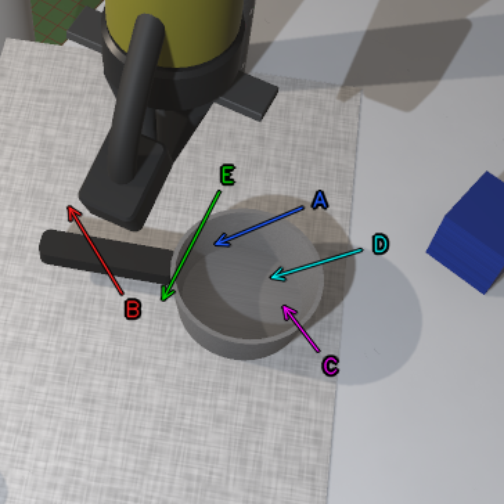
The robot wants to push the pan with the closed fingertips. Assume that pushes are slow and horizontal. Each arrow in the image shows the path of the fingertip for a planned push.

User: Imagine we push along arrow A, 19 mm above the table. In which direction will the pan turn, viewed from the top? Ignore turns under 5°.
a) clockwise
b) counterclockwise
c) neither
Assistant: b
